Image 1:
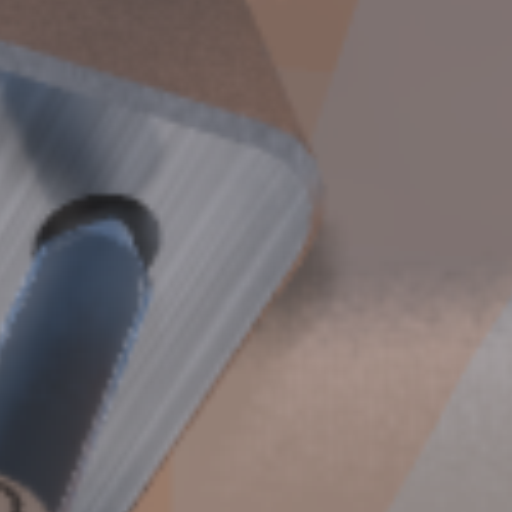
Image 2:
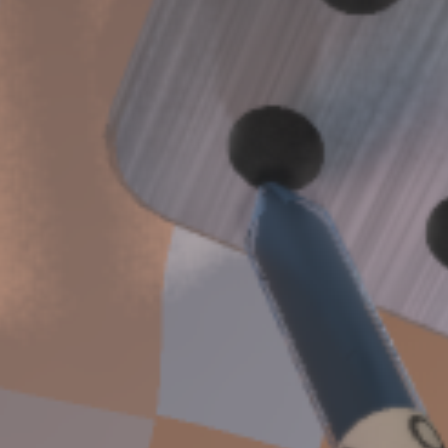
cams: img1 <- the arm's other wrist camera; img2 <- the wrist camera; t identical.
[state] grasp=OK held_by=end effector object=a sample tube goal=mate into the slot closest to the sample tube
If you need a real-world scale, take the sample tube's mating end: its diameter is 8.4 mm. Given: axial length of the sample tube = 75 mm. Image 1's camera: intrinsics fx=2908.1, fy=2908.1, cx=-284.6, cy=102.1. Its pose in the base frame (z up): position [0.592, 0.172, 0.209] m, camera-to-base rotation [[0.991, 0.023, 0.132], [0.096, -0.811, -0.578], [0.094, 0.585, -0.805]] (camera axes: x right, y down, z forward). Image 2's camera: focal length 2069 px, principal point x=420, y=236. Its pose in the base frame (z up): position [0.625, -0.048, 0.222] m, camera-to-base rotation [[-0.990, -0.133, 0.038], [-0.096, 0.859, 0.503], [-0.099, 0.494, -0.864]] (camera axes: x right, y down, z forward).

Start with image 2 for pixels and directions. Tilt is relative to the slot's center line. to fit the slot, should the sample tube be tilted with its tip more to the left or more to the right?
right
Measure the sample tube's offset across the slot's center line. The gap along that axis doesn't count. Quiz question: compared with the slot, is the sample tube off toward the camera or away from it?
Away from it
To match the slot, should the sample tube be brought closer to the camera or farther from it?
Closer
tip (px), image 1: x=112, y=231
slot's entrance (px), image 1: x=96, y=245
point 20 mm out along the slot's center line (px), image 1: x=156, y=434
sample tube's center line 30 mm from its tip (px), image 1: x=13, y=465
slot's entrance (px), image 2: x=276, y=150
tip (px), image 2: x=268, y=191
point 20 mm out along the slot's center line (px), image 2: x=239, y=255
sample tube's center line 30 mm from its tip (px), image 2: x=361, y=392
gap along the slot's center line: 2.4 mm
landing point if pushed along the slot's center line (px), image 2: x=272, y=179
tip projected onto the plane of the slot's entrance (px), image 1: x=106, y=210
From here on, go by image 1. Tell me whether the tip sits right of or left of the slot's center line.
right
